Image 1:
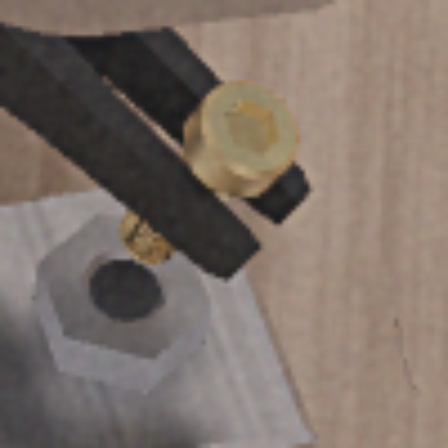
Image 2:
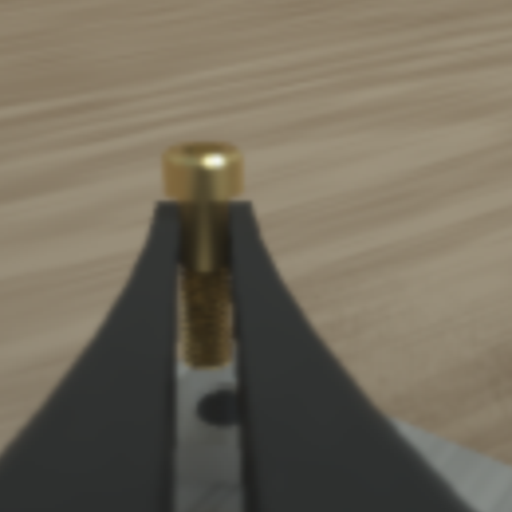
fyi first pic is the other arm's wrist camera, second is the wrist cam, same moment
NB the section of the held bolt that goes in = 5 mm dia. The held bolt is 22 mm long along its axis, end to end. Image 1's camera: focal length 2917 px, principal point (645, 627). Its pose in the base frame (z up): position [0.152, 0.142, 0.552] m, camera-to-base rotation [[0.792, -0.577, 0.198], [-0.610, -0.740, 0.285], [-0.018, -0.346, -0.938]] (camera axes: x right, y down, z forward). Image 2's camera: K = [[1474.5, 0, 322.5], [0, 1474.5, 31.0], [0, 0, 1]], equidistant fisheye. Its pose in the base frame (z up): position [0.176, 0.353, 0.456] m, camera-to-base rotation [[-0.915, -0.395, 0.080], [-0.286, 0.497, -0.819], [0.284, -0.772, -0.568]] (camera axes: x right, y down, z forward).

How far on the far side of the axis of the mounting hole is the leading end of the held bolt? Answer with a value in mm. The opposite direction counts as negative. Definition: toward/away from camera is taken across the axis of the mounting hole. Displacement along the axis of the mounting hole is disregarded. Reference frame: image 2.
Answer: 0.1

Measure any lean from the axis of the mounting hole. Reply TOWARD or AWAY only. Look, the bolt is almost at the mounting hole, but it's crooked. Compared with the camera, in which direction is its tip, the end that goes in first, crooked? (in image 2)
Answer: TOWARD

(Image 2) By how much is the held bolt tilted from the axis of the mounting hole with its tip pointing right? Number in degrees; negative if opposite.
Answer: 1

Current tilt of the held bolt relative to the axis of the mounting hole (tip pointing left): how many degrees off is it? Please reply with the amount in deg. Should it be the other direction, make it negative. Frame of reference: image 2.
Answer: -1
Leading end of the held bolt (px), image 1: (147, 236)
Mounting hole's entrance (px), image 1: (125, 285)
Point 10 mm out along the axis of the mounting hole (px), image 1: (139, 216)
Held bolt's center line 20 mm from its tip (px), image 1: (243, 136)
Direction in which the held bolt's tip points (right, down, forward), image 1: [-0.50, 0.25, 0.83]
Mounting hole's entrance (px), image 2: (224, 404)
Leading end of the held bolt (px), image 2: (207, 361)
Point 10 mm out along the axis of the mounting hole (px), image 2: (223, 327)
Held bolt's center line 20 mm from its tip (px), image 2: (202, 167)
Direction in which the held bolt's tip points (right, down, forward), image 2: [0.00, 0.99, 0.17]
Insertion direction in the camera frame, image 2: [-0.03, 0.89, 0.45]
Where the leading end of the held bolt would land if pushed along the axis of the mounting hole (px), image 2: (208, 403)
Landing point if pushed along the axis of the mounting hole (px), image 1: (139, 273)

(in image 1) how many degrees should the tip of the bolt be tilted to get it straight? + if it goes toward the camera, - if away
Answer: +7°

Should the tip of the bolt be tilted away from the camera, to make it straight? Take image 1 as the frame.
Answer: No
